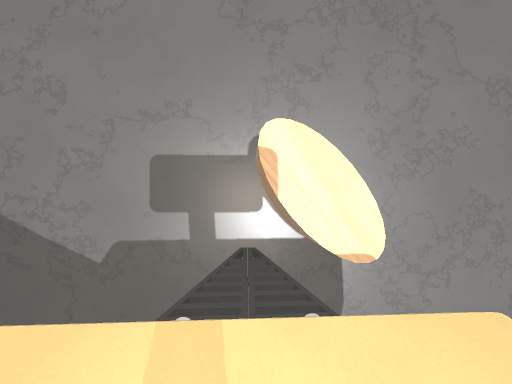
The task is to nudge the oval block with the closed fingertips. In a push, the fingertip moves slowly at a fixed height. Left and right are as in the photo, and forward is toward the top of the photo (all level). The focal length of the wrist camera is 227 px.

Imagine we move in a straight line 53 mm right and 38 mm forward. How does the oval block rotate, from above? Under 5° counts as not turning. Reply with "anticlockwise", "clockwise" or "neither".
anticlockwise

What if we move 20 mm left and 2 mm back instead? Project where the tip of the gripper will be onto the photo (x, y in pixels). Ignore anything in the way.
(210, 255)

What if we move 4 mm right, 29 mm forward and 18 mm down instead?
(254, 198)

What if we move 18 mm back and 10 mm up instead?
(247, 291)

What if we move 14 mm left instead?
(221, 251)
